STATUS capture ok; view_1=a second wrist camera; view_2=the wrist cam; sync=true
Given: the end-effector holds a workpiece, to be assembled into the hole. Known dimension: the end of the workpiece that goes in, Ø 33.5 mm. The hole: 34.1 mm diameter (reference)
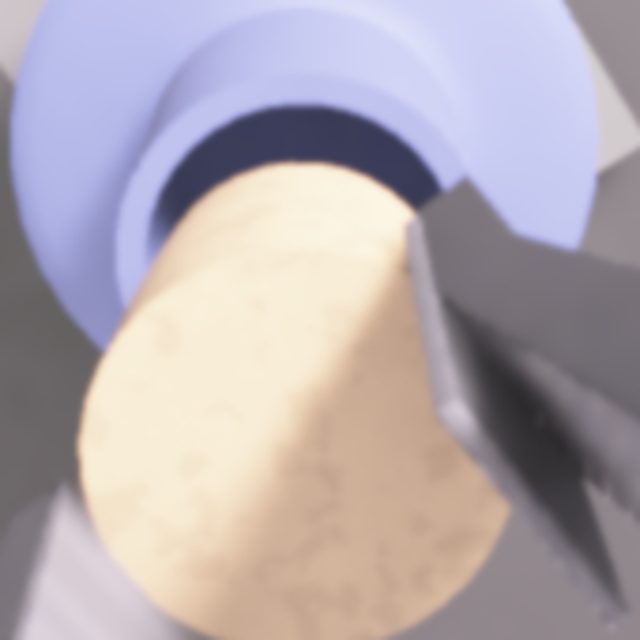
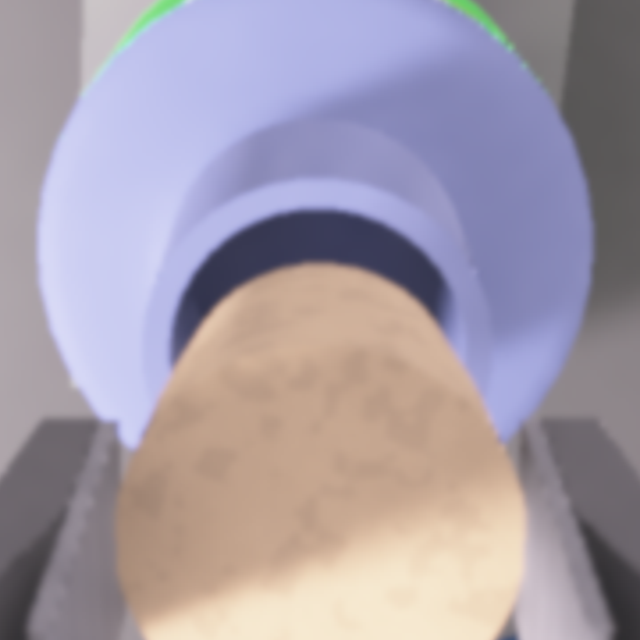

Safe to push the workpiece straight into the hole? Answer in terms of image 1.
Yes. It's lined up and straight, so guide it straight in.
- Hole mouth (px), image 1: (302, 258)
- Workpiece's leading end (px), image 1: (300, 309)
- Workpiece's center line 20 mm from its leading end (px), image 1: (300, 376)
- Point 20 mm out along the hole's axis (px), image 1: (301, 316)
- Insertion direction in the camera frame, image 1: [0.01, -0.38, 0.93]
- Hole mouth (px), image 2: (317, 354)
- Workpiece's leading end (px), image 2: (320, 401)
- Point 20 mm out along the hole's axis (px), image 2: (318, 409)
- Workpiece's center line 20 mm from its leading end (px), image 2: (320, 465)
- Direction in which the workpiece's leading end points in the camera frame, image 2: [0.00, -0.37, 0.93]
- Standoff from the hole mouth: 17.3 mm
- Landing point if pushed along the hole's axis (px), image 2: (319, 354)
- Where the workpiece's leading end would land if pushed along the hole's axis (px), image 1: (301, 259)
